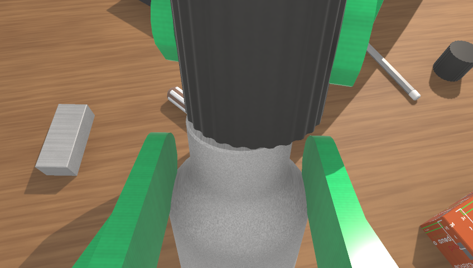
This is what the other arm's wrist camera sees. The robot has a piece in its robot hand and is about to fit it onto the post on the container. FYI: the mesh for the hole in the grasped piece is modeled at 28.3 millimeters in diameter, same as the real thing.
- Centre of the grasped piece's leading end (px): (253, 104)
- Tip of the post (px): (240, 115)
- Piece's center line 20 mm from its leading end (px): (256, 18)
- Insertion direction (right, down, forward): [-0.01, 0.77, 0.63]
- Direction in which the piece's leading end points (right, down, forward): [0.00, 0.78, 0.63]
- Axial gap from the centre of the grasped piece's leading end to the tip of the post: 3.1 mm
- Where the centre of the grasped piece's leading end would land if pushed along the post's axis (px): (253, 114)
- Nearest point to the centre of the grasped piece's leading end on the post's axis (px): (240, 105)
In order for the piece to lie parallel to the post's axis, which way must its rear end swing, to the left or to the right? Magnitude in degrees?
Right, 1°
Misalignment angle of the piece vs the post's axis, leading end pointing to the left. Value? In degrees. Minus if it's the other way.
-1
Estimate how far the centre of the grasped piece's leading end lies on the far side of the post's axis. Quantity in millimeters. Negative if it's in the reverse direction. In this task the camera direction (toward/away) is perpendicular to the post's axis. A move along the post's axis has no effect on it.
0.5
